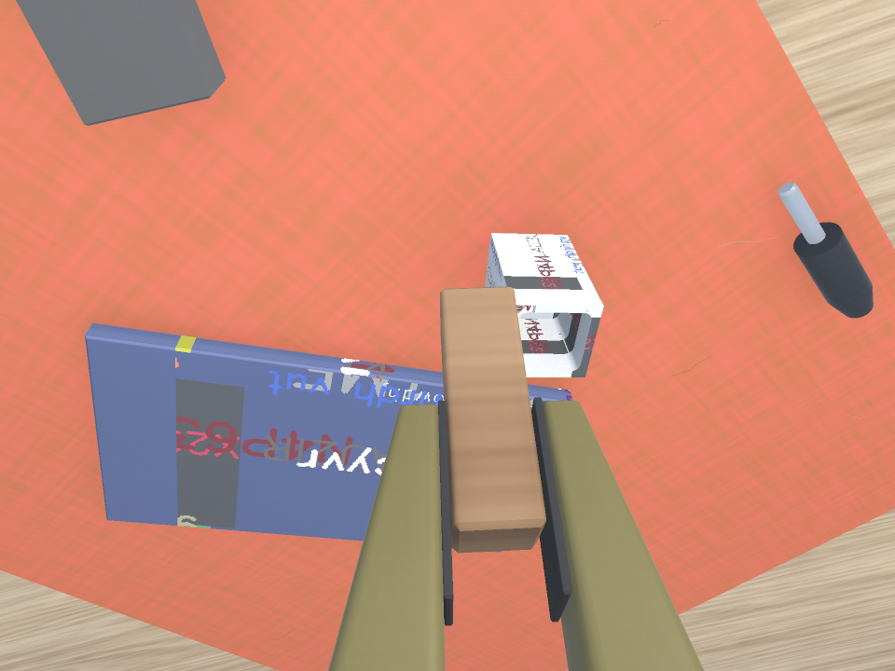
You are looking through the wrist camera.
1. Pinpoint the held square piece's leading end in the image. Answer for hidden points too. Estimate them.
(475, 306)
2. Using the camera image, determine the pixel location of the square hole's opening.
(550, 342)
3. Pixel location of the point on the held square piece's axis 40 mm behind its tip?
(495, 519)
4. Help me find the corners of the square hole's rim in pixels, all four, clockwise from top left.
(519, 312), (593, 313), (579, 371), (510, 371)
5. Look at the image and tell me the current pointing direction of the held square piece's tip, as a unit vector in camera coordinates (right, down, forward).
[-0.05, -0.83, 0.56]
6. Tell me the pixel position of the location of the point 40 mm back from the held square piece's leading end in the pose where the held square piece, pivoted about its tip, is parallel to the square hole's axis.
(509, 470)
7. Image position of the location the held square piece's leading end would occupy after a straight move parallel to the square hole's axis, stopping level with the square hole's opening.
(473, 297)
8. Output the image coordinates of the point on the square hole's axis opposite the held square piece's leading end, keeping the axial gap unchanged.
(553, 352)
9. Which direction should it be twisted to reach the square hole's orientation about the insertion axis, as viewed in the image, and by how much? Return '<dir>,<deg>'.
clockwise,5
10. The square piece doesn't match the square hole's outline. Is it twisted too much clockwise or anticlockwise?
anticlockwise
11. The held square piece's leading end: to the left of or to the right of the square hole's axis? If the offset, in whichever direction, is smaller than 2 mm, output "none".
left
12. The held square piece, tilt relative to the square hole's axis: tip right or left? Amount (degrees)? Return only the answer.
right, 7°
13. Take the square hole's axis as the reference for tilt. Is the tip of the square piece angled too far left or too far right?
Too far right
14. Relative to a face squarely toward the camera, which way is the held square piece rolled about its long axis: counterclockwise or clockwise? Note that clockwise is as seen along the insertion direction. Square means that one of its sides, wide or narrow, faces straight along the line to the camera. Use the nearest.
clockwise
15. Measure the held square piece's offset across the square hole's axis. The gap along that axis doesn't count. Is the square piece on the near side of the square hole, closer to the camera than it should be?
Yes
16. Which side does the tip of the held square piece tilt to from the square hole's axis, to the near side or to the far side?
near side
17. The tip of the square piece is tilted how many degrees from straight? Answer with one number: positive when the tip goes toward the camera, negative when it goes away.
+19°
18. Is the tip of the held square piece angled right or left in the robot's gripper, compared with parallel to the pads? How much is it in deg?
left, 1°
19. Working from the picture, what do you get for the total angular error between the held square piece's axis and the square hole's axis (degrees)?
20°
